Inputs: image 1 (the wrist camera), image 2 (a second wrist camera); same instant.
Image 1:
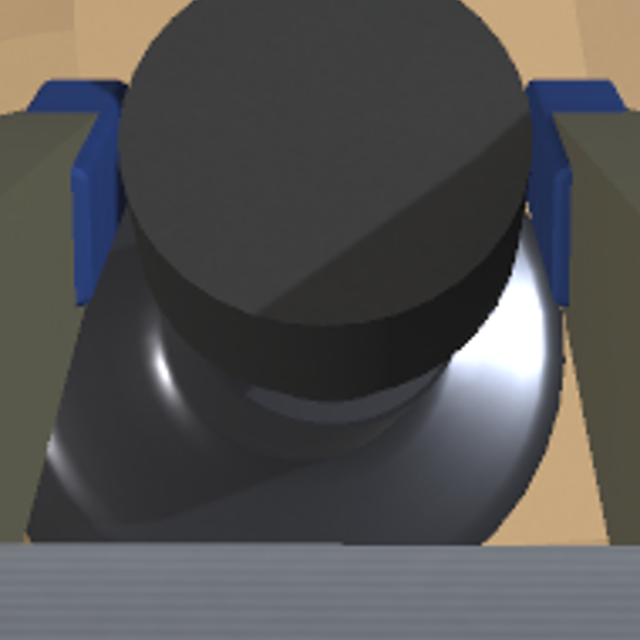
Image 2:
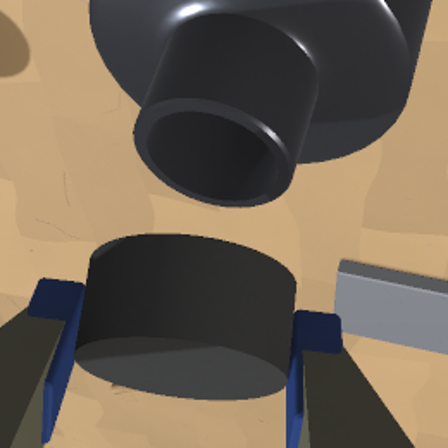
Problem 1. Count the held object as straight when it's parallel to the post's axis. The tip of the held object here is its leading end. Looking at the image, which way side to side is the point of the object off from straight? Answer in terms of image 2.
Left

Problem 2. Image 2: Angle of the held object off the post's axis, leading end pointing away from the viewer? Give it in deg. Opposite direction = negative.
-9

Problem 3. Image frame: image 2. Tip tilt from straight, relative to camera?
9° toward the camera.
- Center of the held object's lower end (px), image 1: (327, 219)
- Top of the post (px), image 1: (327, 283)
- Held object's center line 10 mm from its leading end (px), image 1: (326, 166)
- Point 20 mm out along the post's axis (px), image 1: (362, 231)
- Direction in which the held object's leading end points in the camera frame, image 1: [0.02, 0.46, 0.89]
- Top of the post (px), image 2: (211, 158)
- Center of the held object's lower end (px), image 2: (193, 274)
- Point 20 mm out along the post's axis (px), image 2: (177, 255)
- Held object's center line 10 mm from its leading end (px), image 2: (185, 334)
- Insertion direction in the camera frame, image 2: [0.25, -0.83, 0.49]
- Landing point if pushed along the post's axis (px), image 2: (230, 164)
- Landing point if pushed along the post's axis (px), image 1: (292, 279)

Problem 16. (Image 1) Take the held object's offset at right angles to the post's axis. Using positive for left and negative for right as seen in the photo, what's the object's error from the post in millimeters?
+3.3 mm

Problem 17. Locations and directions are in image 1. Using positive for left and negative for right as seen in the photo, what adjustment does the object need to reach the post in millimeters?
-3.3 mm
